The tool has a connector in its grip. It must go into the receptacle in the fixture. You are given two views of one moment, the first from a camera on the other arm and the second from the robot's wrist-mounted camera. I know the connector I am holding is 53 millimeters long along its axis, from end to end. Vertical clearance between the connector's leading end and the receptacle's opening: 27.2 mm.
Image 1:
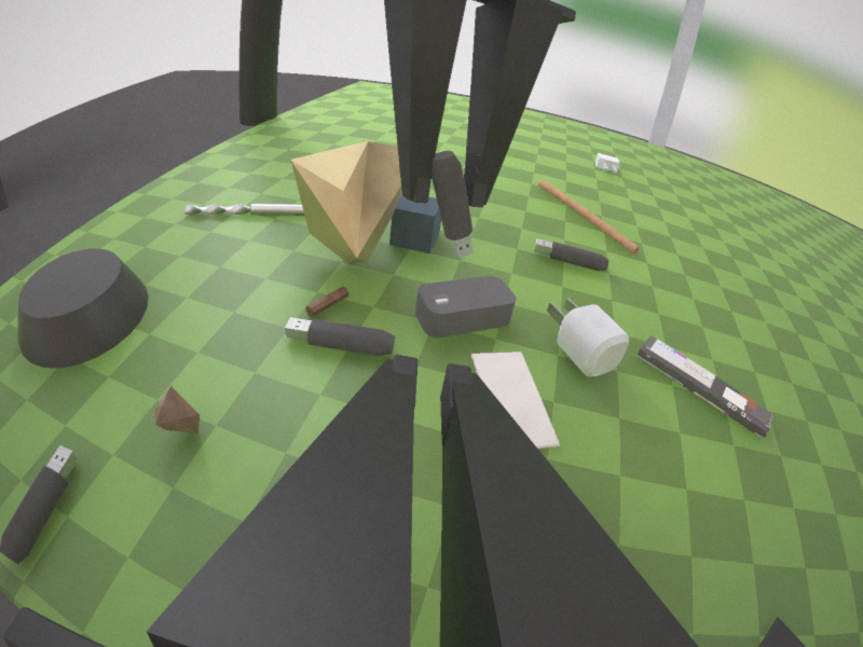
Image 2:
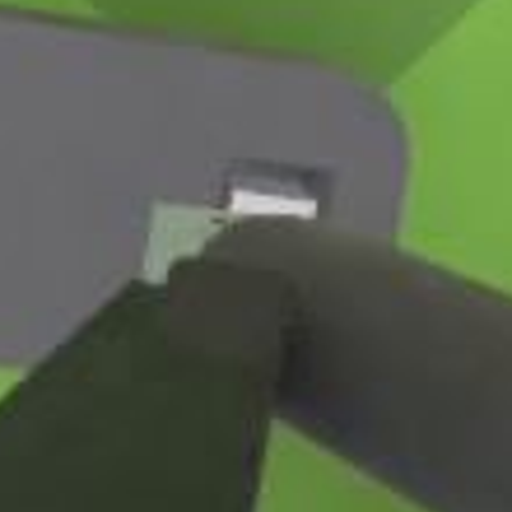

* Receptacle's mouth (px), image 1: (441, 299)
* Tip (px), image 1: (462, 252)
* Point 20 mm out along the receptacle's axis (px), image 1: (447, 266)
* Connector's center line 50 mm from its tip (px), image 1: (444, 162)
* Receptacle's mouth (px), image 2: (273, 212)
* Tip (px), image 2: (201, 263)
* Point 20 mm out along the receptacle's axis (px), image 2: (301, 256)
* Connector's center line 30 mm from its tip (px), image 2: (420, 374)
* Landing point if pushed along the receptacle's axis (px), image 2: (177, 202)
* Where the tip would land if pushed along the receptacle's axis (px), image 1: (454, 296)
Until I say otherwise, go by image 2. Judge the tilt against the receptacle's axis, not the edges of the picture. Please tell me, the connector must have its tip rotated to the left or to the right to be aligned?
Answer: To the right.
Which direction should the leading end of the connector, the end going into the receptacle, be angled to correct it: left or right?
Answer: right
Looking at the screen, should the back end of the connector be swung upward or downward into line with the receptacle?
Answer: upward
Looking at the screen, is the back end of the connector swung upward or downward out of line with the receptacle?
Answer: downward
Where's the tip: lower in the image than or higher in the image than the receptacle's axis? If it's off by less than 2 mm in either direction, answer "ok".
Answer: ok
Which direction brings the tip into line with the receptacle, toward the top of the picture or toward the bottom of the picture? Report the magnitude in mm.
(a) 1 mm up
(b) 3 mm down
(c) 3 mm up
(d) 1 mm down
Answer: d
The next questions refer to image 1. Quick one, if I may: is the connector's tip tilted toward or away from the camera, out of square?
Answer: Away
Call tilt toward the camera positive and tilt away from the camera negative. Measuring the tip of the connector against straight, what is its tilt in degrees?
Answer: -10°
